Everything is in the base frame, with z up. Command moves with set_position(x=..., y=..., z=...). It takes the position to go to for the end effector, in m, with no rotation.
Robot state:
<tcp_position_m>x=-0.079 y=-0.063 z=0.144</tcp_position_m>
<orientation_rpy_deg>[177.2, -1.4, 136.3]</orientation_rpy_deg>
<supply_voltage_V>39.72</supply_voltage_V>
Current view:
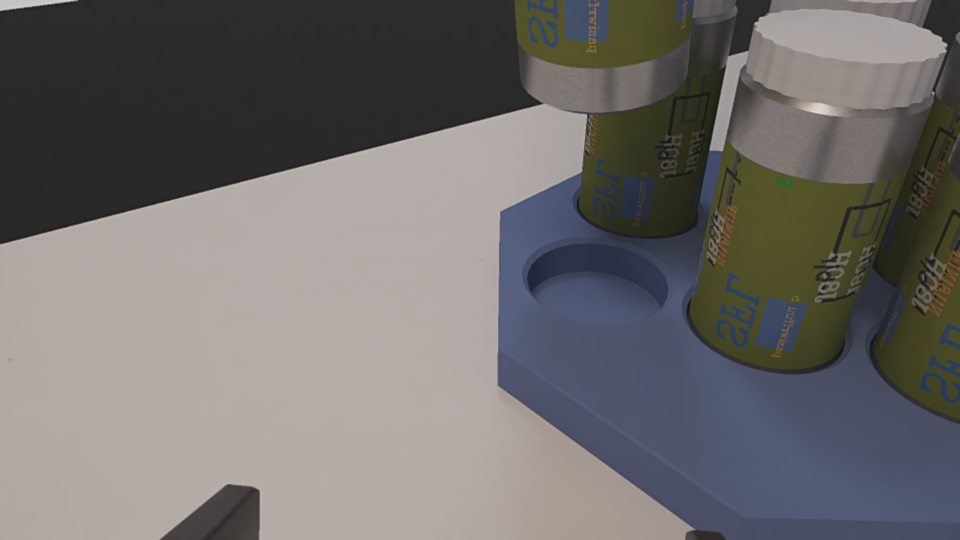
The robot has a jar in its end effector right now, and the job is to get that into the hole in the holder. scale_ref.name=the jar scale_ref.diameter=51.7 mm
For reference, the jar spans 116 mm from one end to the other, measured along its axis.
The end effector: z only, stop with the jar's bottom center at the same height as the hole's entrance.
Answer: set_position(x=-0.079, y=-0.063, z=0.064)
